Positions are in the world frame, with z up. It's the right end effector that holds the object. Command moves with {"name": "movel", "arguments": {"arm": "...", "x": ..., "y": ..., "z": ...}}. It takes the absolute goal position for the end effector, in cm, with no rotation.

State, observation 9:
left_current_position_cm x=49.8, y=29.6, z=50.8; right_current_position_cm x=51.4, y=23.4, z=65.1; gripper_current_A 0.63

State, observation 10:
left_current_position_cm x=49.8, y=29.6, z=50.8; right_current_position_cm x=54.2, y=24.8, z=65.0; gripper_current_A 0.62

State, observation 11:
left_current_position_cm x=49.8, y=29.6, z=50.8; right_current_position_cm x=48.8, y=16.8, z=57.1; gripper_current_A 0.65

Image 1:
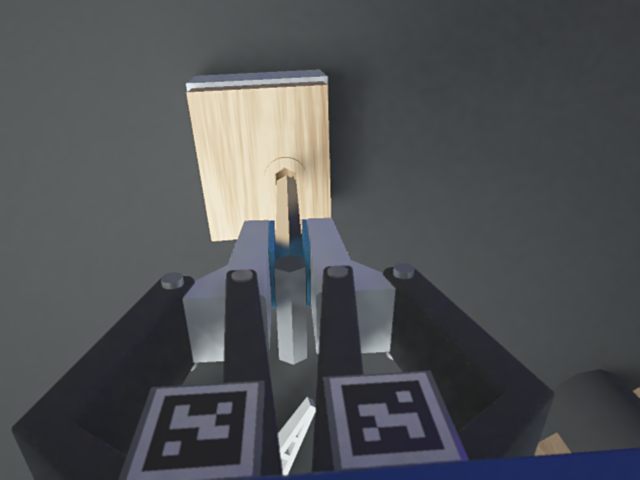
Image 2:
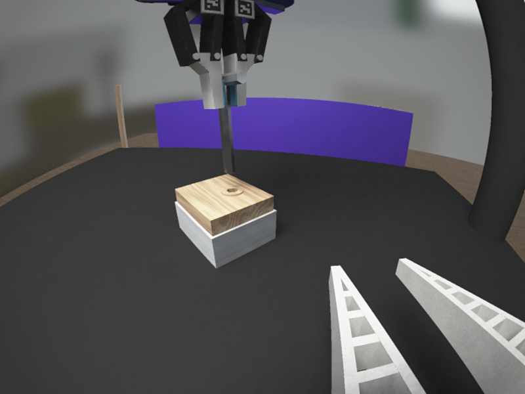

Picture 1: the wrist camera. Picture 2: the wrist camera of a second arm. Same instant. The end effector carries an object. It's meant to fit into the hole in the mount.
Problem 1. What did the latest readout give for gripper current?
0.65 A
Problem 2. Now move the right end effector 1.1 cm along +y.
{"name": "movel", "arguments": {"arm": "right", "x": 48.8, "y": 17.9, "z": 57.1}}
